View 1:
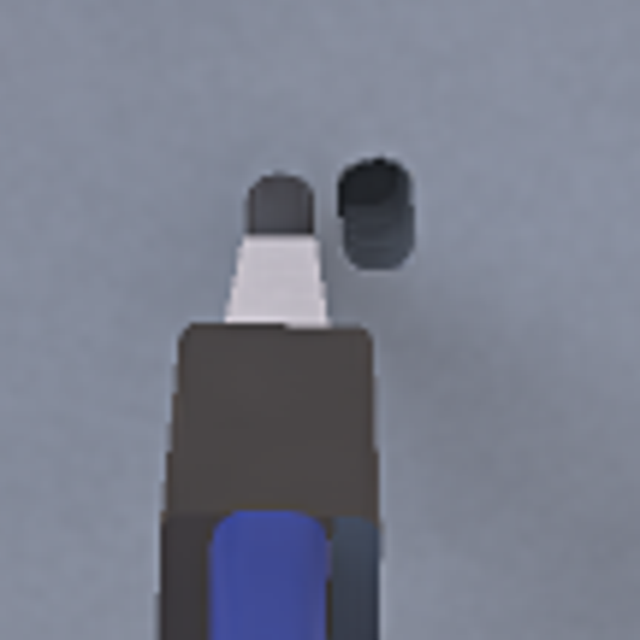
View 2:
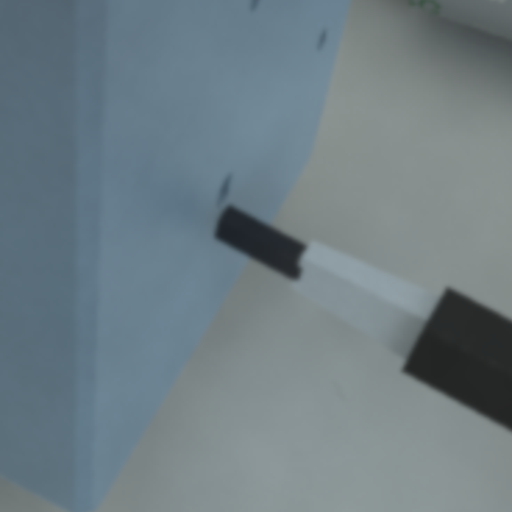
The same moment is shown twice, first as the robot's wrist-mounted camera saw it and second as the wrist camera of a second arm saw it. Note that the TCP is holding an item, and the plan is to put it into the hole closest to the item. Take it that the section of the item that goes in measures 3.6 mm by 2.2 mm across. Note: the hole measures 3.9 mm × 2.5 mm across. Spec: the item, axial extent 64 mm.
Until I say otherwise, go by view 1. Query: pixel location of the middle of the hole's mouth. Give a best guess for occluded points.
[376, 216]
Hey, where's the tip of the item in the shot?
[280, 225]
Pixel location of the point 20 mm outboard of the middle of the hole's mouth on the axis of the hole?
[423, 414]
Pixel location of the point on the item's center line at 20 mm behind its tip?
[273, 445]
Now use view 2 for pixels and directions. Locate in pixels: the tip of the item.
[221, 221]
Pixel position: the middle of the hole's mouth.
[224, 192]
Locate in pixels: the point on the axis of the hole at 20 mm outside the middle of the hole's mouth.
[432, 286]
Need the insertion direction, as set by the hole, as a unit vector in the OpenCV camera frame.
[-0.88, -0.42, 0.22]
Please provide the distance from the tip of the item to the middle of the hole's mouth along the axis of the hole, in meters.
0.001
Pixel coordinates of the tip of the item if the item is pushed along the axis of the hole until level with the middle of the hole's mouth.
[208, 214]
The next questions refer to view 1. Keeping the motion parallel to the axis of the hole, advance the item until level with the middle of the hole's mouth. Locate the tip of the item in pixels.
[278, 213]
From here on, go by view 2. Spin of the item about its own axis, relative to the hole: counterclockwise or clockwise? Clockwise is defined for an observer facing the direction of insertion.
Clockwise
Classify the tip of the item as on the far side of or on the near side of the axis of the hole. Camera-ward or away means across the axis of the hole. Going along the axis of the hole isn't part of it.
Near side
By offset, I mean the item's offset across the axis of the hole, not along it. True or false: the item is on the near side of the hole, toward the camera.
True
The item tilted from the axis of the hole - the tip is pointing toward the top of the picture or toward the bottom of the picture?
Up
